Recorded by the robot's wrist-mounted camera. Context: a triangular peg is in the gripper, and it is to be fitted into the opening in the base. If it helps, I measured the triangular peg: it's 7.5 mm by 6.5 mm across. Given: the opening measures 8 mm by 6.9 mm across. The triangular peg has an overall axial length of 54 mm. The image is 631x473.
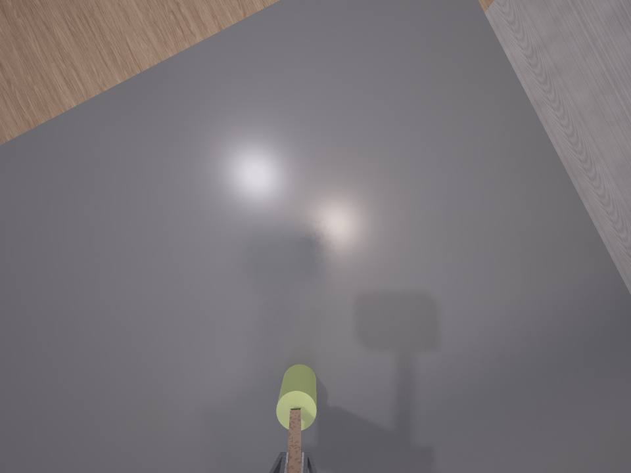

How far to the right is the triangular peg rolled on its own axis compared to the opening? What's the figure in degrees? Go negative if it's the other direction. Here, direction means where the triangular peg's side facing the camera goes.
+5
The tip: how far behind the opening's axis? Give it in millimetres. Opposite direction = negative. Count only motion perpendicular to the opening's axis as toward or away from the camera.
-3.7
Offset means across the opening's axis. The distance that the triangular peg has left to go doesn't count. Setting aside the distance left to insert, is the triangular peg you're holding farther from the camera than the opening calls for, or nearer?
Nearer
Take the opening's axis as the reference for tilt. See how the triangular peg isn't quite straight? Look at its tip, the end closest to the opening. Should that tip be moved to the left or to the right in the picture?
Right
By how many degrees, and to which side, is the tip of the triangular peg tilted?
4° to the left
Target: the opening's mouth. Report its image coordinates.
[295, 411]
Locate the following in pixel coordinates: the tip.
[295, 413]
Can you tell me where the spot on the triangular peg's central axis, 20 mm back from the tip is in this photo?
[294, 437]
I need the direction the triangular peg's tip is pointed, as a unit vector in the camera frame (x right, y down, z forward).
[-0.07, 0.00, 1.00]
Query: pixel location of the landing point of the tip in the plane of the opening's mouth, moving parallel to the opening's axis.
[296, 406]
